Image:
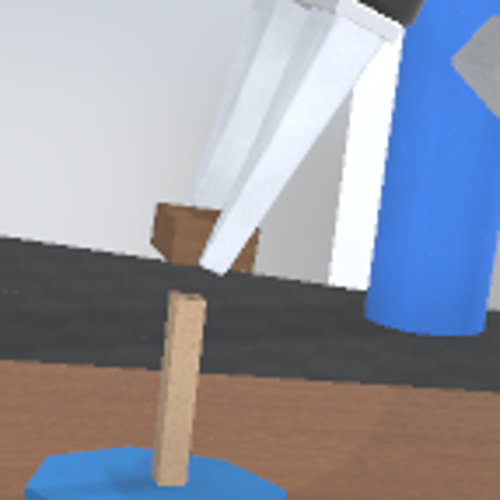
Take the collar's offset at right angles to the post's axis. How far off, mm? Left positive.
-3 mm
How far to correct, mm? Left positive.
3 mm
